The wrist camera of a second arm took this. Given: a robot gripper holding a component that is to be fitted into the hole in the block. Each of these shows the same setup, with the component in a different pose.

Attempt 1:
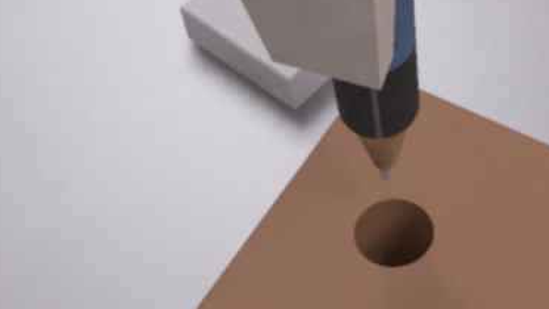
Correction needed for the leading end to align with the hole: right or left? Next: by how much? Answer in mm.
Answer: Right, 0.4 mm
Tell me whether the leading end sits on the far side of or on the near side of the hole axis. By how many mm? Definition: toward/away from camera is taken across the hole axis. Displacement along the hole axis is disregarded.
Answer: Far side, 5.3 mm
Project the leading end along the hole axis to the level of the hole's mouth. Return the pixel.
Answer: (390, 211)
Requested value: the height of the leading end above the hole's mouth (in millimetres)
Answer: 11.8 mm

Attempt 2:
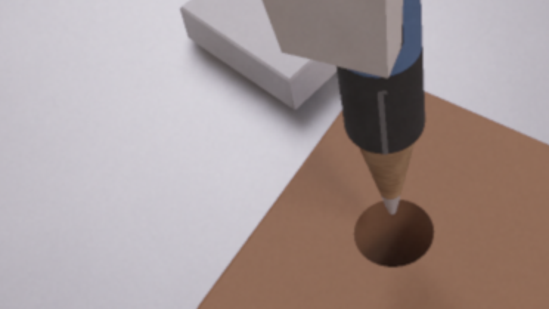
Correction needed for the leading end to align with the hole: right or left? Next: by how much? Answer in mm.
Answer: 0.0 mm
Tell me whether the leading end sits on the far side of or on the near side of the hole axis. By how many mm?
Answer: 0.0 mm
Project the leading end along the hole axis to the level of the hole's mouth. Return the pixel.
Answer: (394, 232)
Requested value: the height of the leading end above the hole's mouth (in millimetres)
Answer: 8.0 mm

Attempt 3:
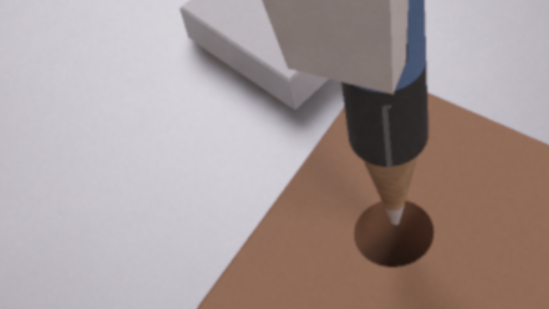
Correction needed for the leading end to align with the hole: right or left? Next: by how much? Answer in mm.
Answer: Left, 0.5 mm
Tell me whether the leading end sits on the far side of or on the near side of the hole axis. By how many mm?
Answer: Near side, 0.6 mm
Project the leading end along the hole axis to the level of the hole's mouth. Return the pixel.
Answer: (396, 235)
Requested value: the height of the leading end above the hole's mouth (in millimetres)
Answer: 5.0 mm

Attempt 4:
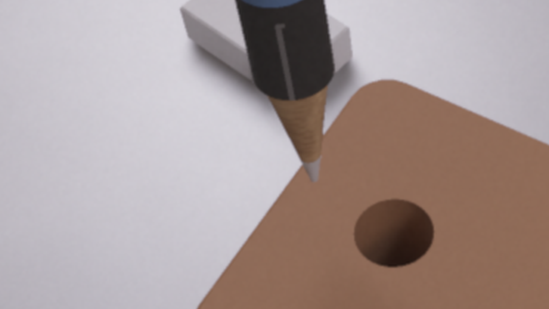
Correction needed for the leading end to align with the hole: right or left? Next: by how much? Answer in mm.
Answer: Right, 14.2 mm
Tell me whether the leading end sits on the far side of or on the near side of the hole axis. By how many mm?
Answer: Far side, 5.2 mm
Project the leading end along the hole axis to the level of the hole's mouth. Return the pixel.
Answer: (321, 220)
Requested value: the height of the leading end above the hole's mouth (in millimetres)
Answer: 14.6 mm

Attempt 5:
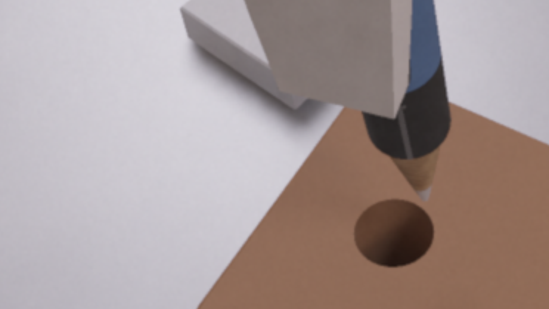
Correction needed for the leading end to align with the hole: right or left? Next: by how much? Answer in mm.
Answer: Left, 6.5 mm
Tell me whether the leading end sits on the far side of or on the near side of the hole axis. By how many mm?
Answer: Near side, 2.4 mm
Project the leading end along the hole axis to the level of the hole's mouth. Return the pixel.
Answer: (426, 241)
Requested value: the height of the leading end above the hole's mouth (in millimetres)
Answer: 15.6 mm

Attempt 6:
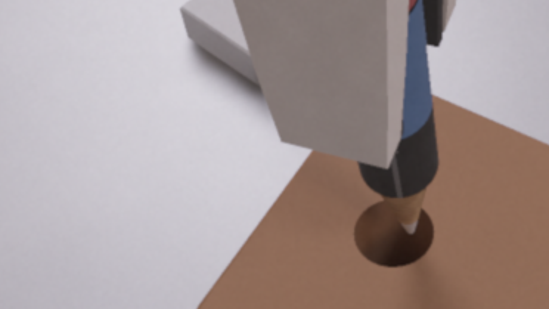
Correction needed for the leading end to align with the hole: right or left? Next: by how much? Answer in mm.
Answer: Left, 3.4 mm
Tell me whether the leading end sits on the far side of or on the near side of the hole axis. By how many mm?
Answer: Near side, 0.7 mm
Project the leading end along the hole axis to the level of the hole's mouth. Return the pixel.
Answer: (410, 234)
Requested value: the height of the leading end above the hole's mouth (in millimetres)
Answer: 1.5 mm

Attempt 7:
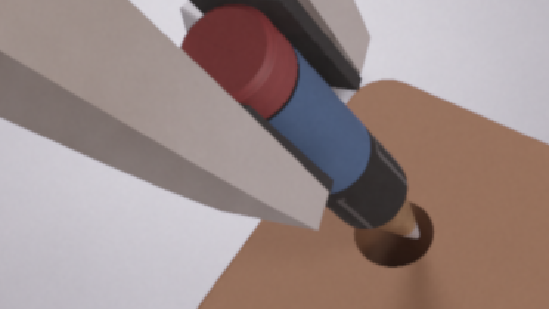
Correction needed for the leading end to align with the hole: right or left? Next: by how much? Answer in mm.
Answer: Left, 4.3 mm
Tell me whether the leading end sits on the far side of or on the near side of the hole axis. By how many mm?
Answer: Near side, 1.8 mm
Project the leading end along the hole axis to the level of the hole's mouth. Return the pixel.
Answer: (415, 238)
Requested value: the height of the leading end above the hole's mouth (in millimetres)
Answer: 1.5 mm

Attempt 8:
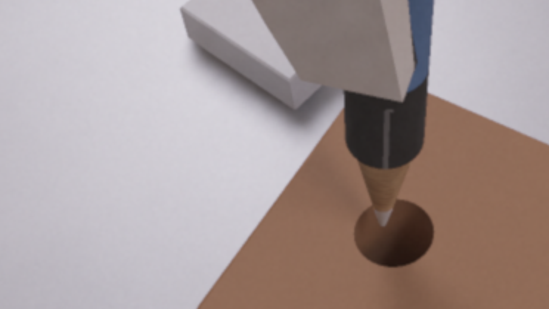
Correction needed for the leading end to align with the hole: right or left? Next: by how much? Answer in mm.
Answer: Right, 2.1 mm
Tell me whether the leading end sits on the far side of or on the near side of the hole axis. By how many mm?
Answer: Far side, 0.9 mm
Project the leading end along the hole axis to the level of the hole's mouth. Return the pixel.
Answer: (383, 229)
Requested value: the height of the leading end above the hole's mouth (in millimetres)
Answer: 2.5 mm
